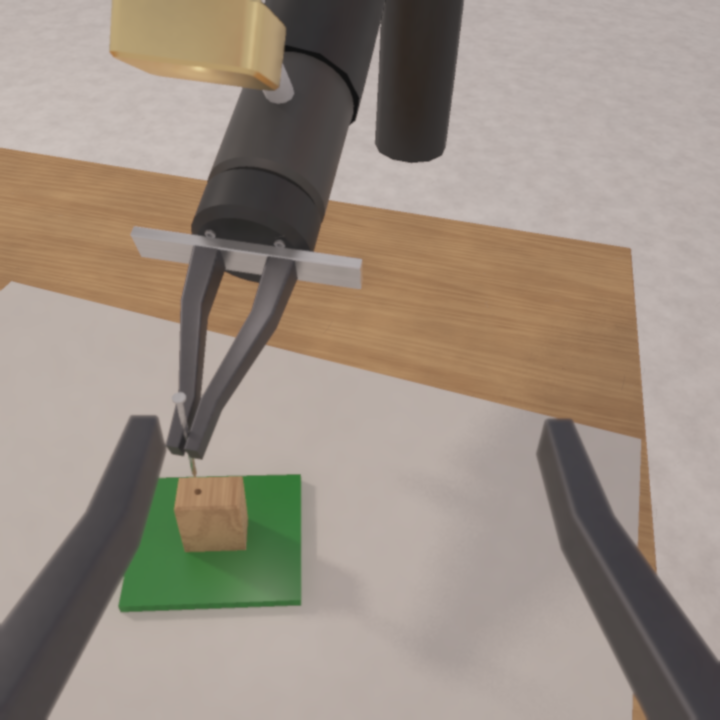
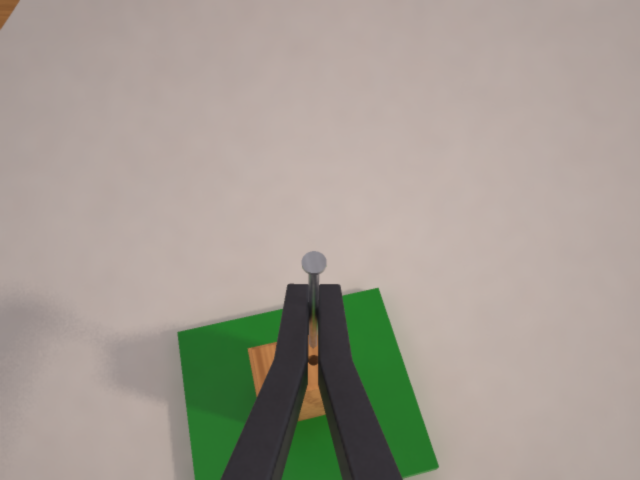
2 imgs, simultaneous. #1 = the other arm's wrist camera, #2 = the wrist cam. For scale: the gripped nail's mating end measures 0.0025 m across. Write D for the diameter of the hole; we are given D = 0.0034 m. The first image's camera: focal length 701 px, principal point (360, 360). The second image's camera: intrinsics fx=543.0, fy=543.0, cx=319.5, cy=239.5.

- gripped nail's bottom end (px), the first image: (195, 477)
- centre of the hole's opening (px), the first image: (198, 491)
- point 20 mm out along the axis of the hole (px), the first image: (192, 464)
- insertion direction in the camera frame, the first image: [-0.04, 0.72, 0.70]
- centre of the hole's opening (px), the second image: (313, 359)
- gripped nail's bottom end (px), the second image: (313, 348)
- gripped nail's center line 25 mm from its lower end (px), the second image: (313, 314)
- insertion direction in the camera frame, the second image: [-0.01, 0.52, 0.85]
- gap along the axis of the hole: 11 mm
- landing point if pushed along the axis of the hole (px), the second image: (313, 360)
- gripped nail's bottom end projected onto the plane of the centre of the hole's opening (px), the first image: (198, 491)
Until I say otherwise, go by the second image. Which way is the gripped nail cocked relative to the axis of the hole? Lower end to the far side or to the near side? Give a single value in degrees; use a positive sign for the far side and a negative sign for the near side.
0
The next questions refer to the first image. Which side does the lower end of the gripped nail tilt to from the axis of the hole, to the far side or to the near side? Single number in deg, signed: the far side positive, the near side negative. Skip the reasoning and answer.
0
